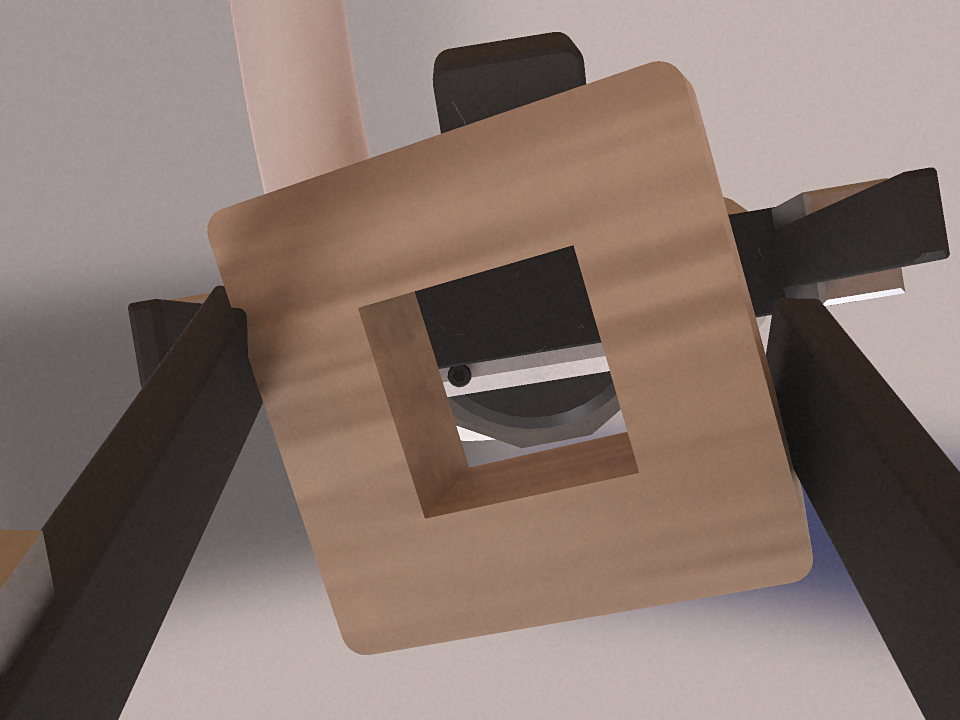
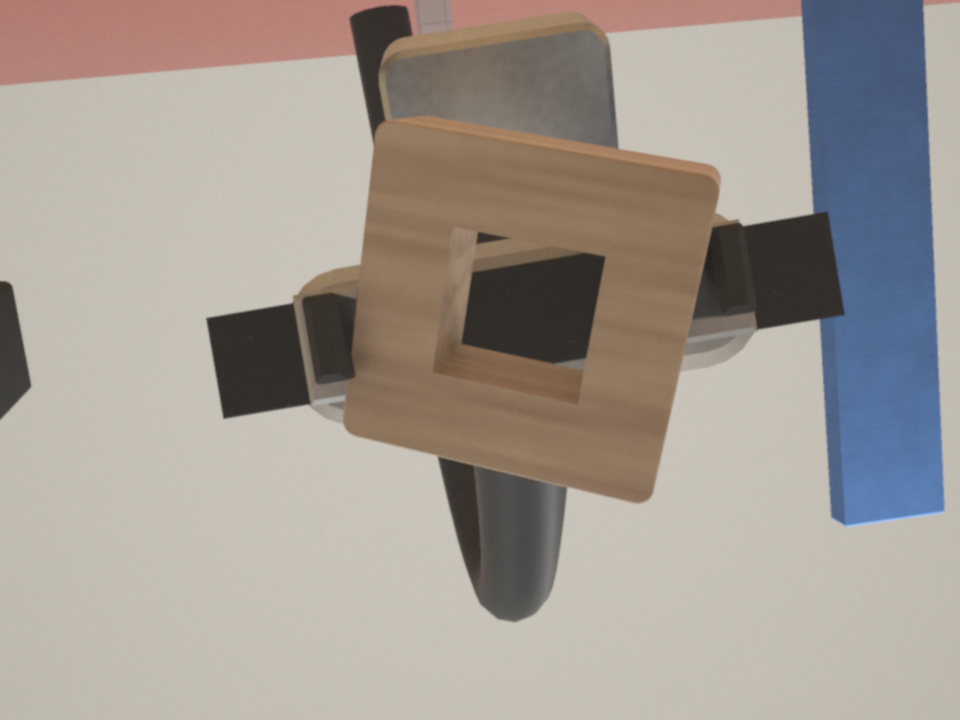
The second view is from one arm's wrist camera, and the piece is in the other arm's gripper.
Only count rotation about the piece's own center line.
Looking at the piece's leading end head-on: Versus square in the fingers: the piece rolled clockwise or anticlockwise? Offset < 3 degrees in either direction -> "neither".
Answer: Clockwise
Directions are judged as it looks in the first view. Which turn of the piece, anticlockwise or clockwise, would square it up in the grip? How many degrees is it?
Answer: Clockwise, 19 degrees
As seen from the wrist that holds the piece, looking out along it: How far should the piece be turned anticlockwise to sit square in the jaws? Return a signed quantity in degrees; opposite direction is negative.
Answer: -19
